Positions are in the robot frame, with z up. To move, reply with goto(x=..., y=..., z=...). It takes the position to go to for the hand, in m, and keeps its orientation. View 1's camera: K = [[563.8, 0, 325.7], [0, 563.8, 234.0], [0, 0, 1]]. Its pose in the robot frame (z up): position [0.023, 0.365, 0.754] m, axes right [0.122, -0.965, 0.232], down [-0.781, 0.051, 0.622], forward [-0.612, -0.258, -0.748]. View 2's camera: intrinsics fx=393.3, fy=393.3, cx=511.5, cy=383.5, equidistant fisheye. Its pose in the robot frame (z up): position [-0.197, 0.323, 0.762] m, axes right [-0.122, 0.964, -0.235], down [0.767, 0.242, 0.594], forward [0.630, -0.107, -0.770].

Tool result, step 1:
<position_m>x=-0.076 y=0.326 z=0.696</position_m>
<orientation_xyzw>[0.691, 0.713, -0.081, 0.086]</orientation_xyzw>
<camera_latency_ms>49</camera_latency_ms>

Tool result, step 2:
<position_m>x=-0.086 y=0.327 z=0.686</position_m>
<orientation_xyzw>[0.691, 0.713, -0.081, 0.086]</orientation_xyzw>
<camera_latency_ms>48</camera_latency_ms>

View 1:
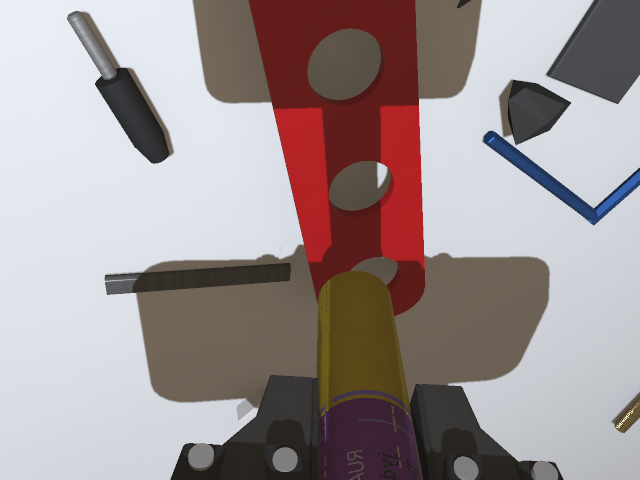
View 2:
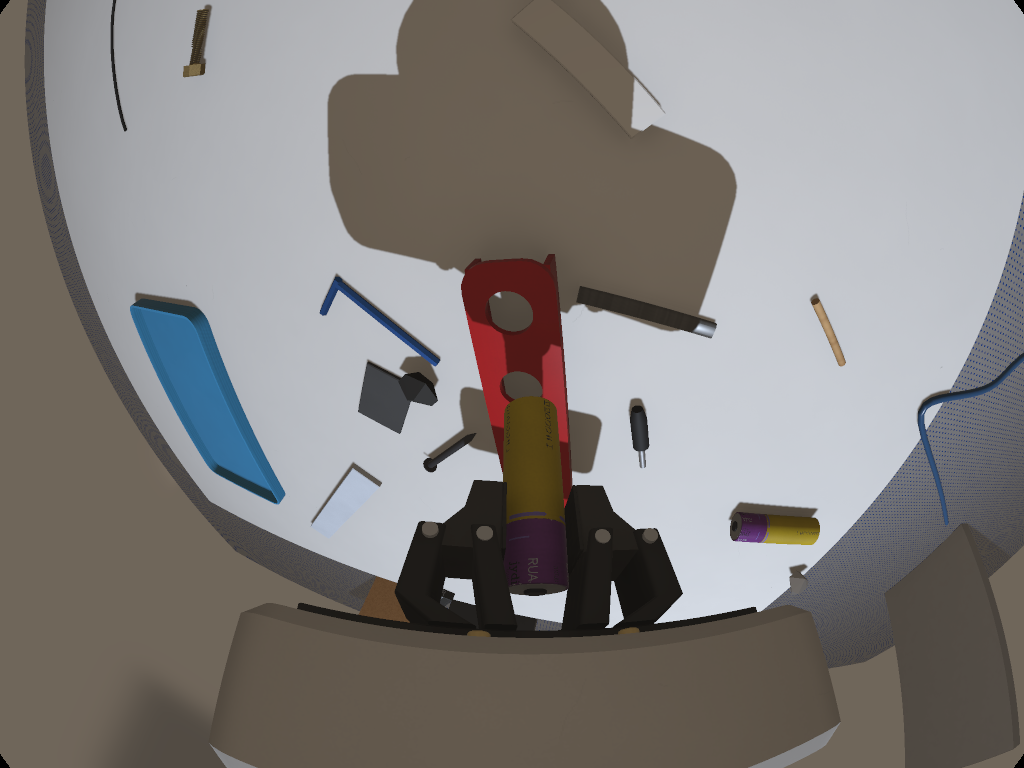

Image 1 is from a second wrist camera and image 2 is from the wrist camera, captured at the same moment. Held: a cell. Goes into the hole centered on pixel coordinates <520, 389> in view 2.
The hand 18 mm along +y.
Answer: goto(x=-0.086, y=0.345, z=0.686)
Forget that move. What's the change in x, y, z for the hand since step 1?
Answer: x=-0.010 y=0.001 z=-0.010
